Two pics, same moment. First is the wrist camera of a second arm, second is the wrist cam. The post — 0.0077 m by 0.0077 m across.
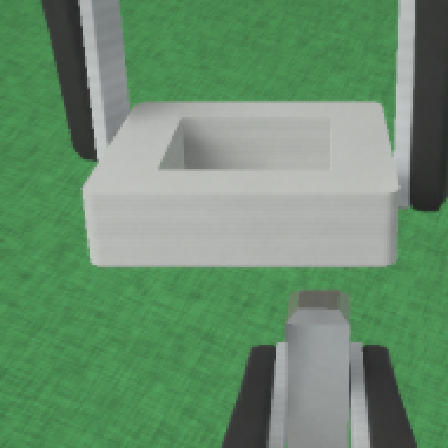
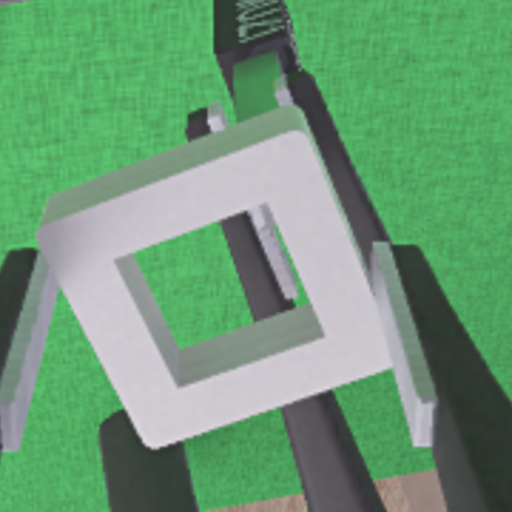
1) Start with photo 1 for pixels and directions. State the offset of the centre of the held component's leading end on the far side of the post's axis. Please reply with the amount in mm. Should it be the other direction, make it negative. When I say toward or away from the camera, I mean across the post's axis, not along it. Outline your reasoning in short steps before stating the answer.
Photo 1: leading end at (253, 208), post at (318, 299)
Photo 2: leading end at (220, 263), post at (277, 201)
Let g be the gap along the axis, d the offset away from photo 1's camera, and s the offset to the right in photo 1
s ≈ -7.7 mm
In photo 1 it looks 10.8 mm out along the axis: 0.88 g + 0.48 d + 0.02 s = 10.8
In photo 2 it looks 6.4 mm out along the axis: 0.43 g - 0.86 d - 0.27 s = 6.4
Solving: g = 11.9 mm, d = 0.9 mm
So: +0.9

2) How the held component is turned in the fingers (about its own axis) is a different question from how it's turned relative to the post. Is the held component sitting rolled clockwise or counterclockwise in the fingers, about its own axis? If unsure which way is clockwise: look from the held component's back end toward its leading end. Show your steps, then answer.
Across its leading end, its midline runs from (118, 208) to (387, 208)
Square in the fingers, that would run from (137, 190) to (380, 228)
So it's rolled about 22° counterclockwise
So: Counterclockwise

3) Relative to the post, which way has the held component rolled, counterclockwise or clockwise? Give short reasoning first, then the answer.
Across its leading end, its midline runs from (118, 208) to (387, 208)
Matched to the post, that would run from (119, 206) to (387, 210)
So it's rolled about 2° counterclockwise
So: Counterclockwise

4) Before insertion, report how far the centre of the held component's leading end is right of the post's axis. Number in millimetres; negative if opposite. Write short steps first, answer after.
Leading end at (253, 208), post at (318, 299)
Gap along the axis ≈ 12.0 mm
Pushed straight on, it lands at (256, 297)
Its miss has a component of 62.5 px left
Scale that way ≈ 8.08 px/mm
Offset = 62.5 / 8.08 = 7.7 mm
So: -7.7
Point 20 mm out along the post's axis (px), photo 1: (318, 146)
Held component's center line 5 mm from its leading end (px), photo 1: (251, 169)
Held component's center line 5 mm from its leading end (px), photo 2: (220, 284)
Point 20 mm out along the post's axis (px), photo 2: (287, 278)
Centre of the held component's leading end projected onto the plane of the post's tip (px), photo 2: (219, 218)
